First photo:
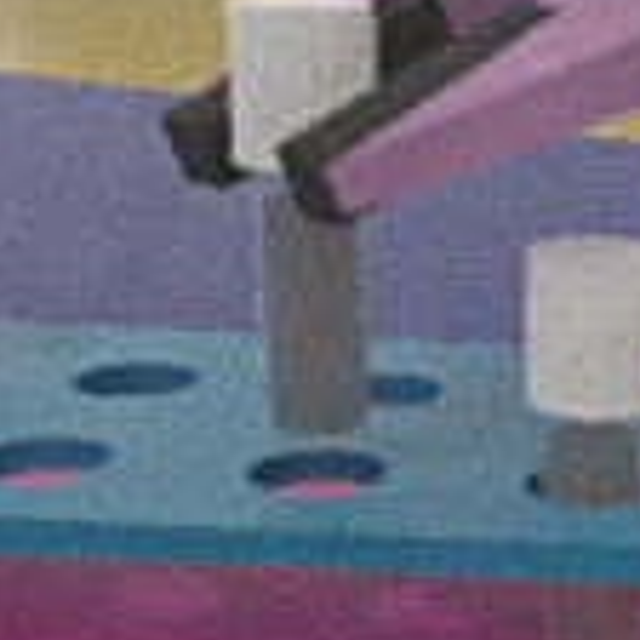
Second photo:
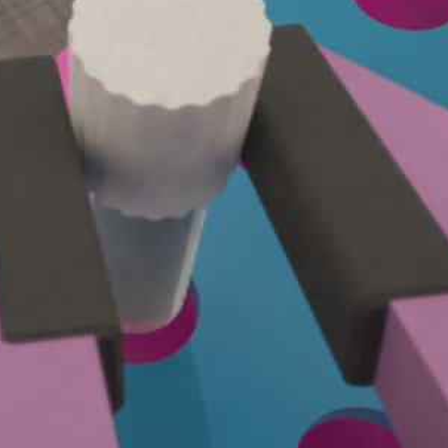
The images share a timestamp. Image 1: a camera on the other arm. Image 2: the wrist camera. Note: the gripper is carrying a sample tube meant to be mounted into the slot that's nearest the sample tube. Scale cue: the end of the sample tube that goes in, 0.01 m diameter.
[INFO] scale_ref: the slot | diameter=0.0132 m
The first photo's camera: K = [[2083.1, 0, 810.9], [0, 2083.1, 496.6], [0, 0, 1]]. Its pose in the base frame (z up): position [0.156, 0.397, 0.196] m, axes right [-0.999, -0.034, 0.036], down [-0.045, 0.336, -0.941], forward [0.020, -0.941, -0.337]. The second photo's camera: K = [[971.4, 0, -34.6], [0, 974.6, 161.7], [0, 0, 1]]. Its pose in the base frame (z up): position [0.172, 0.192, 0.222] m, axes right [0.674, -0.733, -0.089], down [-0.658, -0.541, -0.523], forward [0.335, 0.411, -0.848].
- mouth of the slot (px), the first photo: (317,471)
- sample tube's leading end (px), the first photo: (319,432)
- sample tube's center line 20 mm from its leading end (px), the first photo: (310,223)
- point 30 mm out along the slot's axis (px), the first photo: (302,155)
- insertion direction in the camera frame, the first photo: [-0.04, 0.94, 0.34]
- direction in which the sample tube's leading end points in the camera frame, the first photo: [-0.04, 0.94, 0.34]
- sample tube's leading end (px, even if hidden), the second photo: (132,288)
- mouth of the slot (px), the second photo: (133,301)
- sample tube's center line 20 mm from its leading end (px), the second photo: (146,185)
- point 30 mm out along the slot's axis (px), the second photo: (155,139)
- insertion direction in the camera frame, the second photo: [0.09, 0.52, 0.85]
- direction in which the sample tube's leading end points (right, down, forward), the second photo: [0.09, 0.52, 0.85]
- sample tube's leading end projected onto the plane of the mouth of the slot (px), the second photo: (130,304)
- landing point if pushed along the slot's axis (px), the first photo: (321,471)

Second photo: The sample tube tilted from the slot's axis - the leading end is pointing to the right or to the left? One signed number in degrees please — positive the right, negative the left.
0

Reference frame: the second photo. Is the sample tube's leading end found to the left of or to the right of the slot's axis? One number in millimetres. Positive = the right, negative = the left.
-0.2
